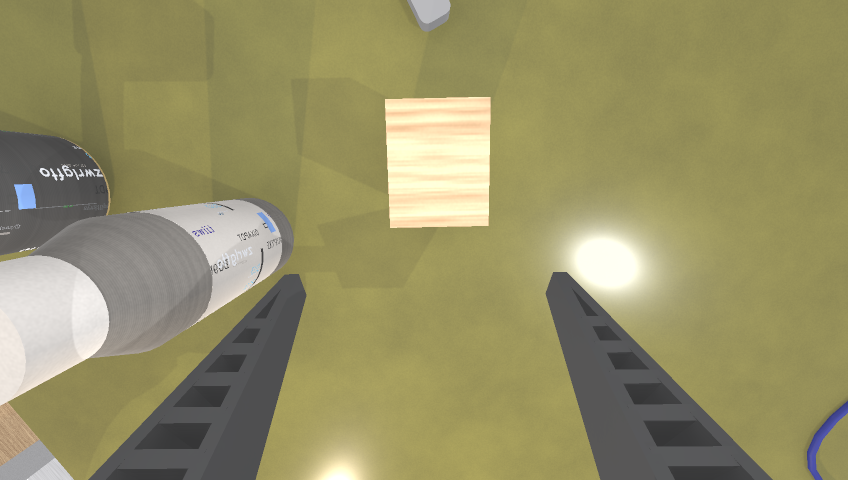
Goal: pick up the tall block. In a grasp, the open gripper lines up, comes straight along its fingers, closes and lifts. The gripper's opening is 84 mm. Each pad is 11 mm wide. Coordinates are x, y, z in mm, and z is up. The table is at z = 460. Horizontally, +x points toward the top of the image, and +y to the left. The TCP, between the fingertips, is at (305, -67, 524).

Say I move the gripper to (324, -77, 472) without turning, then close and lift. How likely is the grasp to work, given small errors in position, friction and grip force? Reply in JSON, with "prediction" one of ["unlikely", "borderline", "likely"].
{"prediction": "borderline"}
